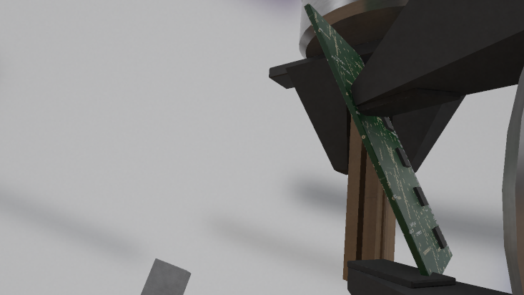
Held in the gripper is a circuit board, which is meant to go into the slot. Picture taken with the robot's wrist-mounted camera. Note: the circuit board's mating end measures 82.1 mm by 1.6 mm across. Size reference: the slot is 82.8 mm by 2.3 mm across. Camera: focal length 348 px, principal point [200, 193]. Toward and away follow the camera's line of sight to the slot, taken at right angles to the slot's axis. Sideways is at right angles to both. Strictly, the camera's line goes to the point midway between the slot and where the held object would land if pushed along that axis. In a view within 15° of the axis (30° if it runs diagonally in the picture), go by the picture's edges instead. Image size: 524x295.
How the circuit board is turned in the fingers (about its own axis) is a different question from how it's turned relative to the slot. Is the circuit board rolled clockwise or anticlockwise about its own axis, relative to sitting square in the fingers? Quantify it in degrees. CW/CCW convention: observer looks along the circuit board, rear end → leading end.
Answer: 22.6° anticlockwise

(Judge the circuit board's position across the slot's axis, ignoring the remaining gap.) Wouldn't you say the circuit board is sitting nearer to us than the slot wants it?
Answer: Yes

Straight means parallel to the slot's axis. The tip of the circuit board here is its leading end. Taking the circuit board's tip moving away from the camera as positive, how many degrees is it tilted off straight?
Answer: 5.7°

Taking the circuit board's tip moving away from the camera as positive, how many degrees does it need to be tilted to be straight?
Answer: -5.7°

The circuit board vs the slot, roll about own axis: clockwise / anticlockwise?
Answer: Anticlockwise

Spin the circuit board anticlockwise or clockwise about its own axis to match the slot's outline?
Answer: Clockwise

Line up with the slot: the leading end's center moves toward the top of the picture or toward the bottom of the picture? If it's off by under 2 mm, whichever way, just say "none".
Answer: Down

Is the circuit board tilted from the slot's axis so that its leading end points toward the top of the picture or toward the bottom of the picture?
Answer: Up
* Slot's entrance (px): [363, 171]
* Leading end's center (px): [401, 149]
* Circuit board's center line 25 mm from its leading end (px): [386, 143]
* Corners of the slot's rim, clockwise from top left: [364, 79], [370, 78], [361, 267], [355, 266]
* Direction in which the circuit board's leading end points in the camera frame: [0.64, -0.01, 0.77]
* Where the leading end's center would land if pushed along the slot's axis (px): [406, 153]
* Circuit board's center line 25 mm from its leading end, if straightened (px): [381, 136]
